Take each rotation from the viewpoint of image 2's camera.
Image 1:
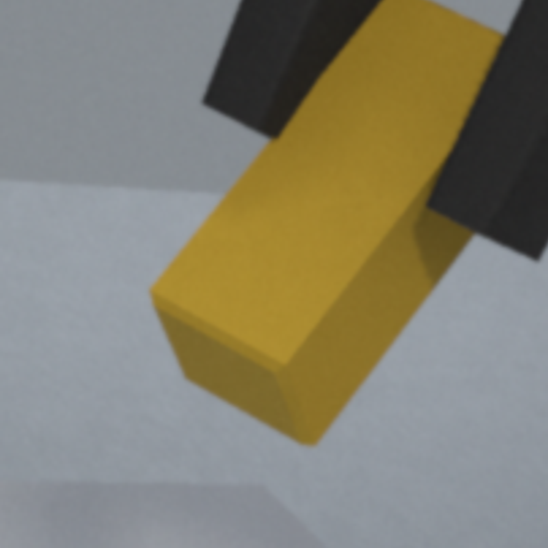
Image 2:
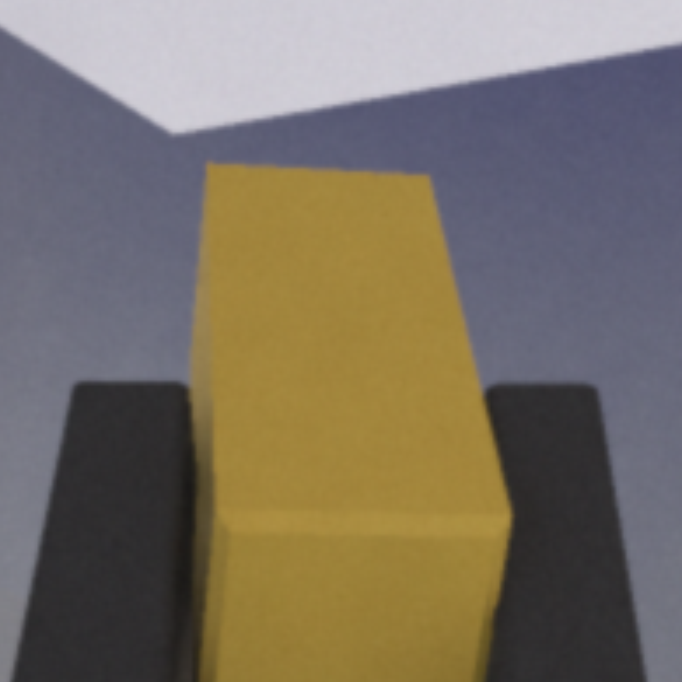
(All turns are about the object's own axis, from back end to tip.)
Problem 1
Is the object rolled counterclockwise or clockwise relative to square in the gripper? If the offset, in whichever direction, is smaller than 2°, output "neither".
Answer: Clockwise
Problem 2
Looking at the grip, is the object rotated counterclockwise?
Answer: No
